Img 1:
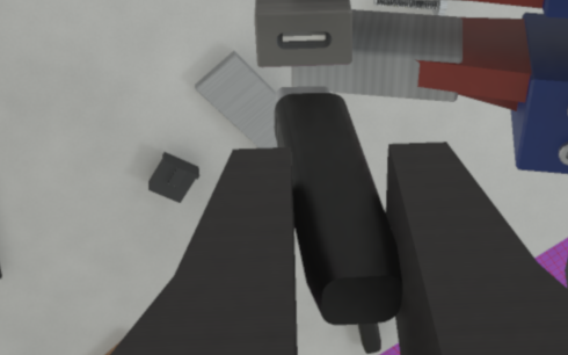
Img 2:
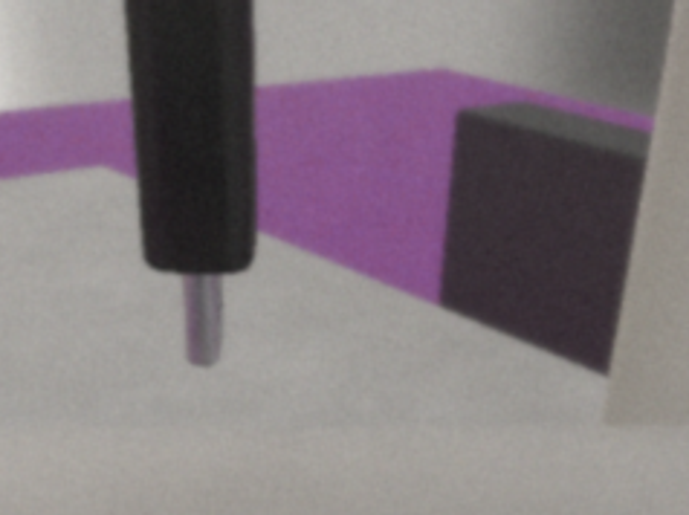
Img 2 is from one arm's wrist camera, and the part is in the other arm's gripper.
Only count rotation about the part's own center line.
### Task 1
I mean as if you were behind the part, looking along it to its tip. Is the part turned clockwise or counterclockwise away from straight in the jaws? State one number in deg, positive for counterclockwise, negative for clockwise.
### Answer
-4.5

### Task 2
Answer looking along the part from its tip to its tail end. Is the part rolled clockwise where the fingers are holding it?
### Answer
No

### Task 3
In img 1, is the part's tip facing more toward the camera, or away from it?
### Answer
Away

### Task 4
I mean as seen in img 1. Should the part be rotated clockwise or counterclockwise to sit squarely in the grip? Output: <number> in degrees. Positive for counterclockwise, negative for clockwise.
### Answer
+4.5

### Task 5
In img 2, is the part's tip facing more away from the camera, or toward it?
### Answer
Away

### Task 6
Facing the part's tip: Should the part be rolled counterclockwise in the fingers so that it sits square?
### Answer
No
